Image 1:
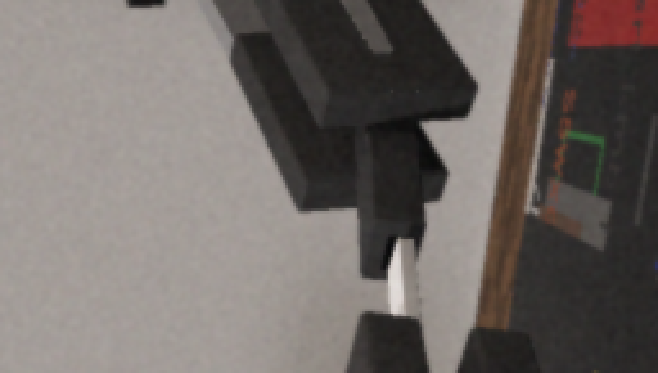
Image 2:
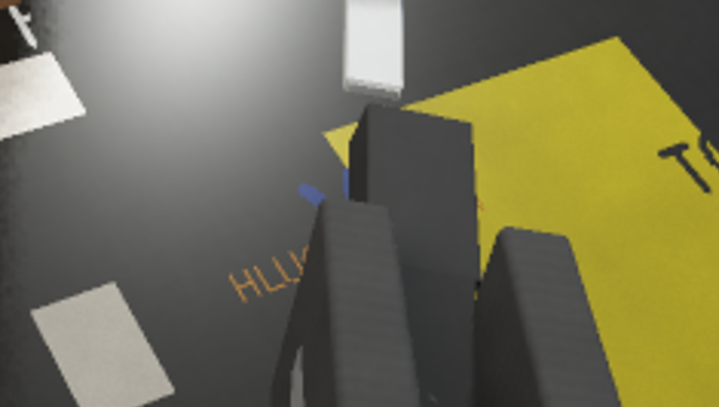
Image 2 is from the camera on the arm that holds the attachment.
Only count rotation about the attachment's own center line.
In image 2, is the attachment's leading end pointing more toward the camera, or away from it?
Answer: Away
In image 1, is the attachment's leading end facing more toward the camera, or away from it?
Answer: Toward
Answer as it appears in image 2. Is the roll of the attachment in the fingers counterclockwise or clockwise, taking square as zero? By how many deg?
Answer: Clockwise, 3 degrees
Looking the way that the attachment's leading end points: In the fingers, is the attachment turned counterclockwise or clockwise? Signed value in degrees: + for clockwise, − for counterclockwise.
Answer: 3
